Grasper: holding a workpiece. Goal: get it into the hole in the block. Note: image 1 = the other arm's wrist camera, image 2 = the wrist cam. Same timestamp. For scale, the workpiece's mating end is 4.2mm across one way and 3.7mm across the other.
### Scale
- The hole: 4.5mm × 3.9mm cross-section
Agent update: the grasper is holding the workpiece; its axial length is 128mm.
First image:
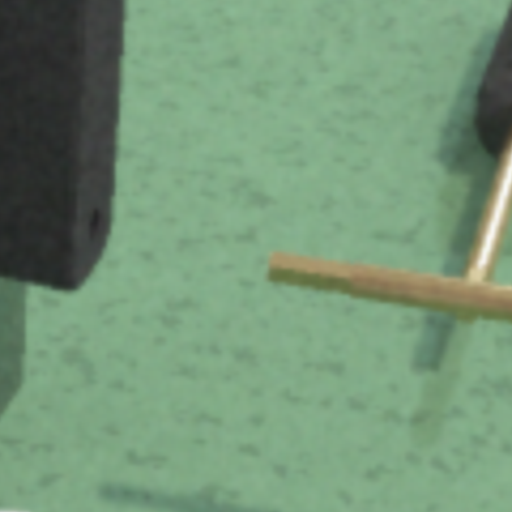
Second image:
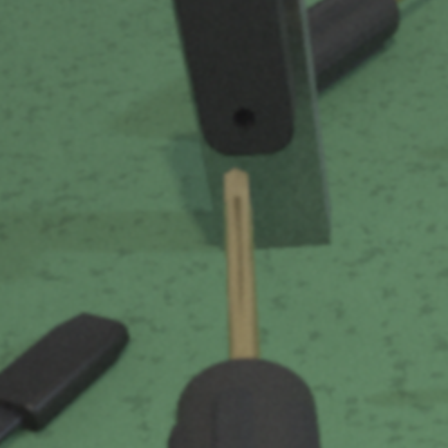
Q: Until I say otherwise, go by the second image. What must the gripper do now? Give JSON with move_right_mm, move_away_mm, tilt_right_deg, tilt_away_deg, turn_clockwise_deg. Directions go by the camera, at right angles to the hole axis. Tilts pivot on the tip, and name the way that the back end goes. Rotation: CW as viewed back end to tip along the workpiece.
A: {"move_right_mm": -0.4, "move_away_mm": -0.5, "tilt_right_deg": -5, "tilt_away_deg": 2, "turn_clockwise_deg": -3}
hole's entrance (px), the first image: (94, 225)
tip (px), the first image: (269, 266)
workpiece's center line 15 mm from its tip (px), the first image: (395, 286)
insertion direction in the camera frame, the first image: [-0.94, -0.18, 0.30]
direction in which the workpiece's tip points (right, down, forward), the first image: [-0.97, -0.14, 0.21]
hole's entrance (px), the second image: (244, 119)
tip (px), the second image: (236, 179)
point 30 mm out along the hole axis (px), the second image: (231, 199)
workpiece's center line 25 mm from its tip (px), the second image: (240, 255)
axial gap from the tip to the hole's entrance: 2.22 cm
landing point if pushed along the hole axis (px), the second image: (246, 122)
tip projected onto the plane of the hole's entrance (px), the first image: (94, 228)
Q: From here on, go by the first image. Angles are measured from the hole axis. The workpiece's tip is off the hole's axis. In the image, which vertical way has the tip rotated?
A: Down
